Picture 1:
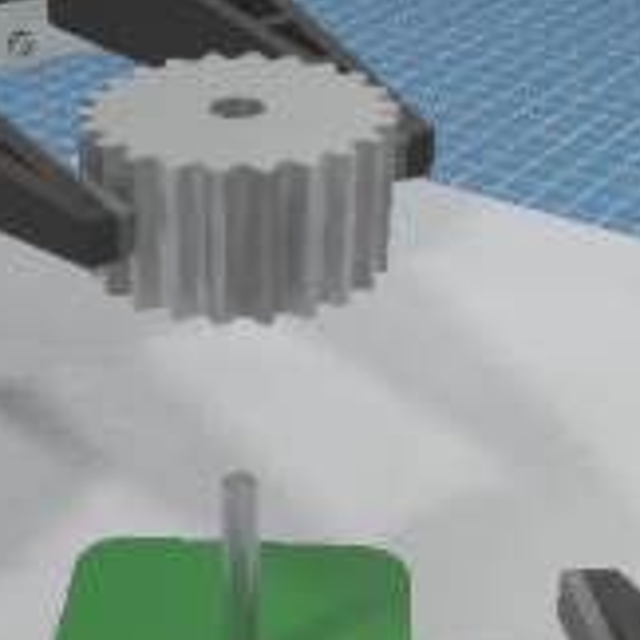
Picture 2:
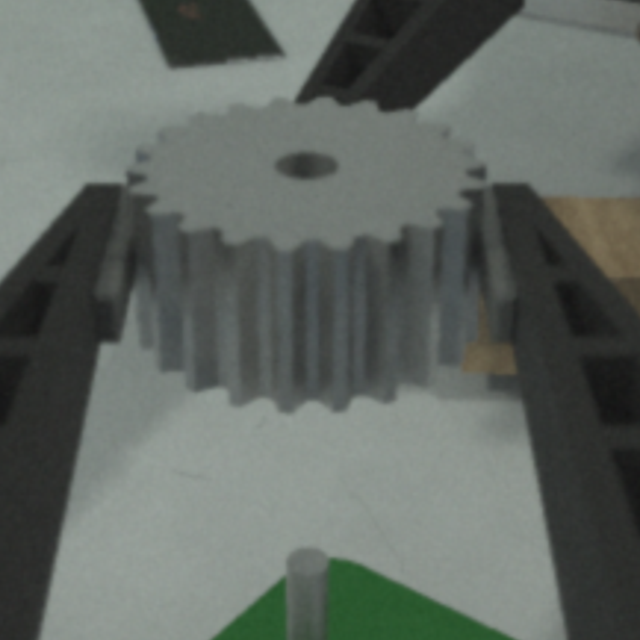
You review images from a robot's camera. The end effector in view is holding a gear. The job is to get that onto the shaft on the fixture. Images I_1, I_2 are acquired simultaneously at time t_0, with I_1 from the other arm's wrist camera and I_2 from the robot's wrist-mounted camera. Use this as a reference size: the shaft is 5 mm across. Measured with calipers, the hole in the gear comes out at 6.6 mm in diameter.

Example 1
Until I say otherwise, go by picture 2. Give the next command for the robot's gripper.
It's lined up and straight, so push it straight on.
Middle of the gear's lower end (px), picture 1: (238, 254)
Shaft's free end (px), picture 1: (239, 482)
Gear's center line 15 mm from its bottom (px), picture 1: (237, 131)
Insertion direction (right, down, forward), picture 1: [0.01, 0.77, 0.64]
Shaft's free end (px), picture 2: (307, 560)
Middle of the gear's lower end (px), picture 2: (307, 316)
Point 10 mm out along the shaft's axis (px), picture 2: (307, 491)
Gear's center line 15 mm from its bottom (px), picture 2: (306, 190)
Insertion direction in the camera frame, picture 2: [0.00, 0.89, 0.46]
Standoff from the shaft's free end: 33.1 mm
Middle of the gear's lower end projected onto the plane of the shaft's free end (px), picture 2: (307, 561)
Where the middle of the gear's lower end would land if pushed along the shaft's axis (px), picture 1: (239, 482)
